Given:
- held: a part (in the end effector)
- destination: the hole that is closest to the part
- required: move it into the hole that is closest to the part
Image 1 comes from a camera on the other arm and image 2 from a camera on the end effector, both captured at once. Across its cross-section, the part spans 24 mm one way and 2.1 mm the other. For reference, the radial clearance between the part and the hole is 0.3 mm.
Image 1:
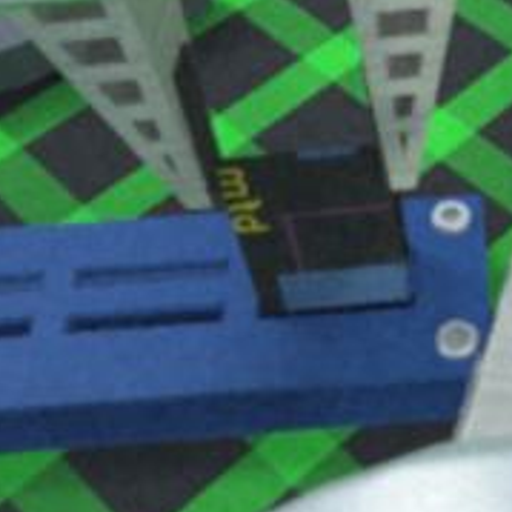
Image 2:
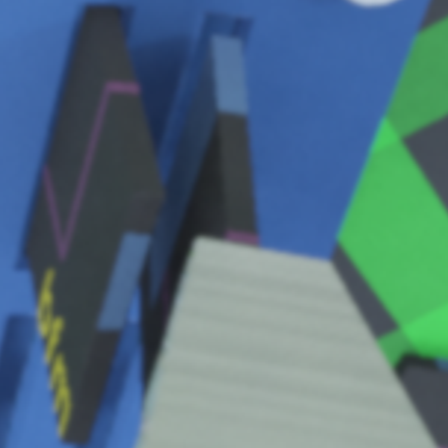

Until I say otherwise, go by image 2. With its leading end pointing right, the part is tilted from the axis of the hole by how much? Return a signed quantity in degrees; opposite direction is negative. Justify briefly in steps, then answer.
Leading end at (186, 159)
10 mm back along its center line: (191, 251)
If it were straight, that would be at (211, 248)
The difference has a component of 19.5 px left
At about 13.9 px/mm, that's 19.5 / 13.9 = 1.4 mm
Its rear end leans asin(1.4 / 10) = 8° that way, so its leading end points right
Final answer: 8
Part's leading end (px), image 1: (335, 301)
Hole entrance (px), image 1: (336, 303)
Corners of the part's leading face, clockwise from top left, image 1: (262, 303), (409, 289), (409, 299), (261, 313)
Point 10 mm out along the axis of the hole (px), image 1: (328, 268)
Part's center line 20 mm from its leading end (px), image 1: (313, 214)
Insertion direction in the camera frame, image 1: [0.01, 0.63, 0.77]
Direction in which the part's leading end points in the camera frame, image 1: [0.06, 0.73, 0.68]
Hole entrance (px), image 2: (185, 152)
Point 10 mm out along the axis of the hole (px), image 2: (209, 242)
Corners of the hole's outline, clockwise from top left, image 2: (207, 20), (243, 23), (165, 271), (132, 269)
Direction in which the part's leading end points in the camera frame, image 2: [-0.04, -0.69, 0.72]
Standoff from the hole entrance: 0.7 mm
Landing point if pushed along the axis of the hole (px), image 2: (184, 153)
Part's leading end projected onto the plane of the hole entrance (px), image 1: (336, 303)
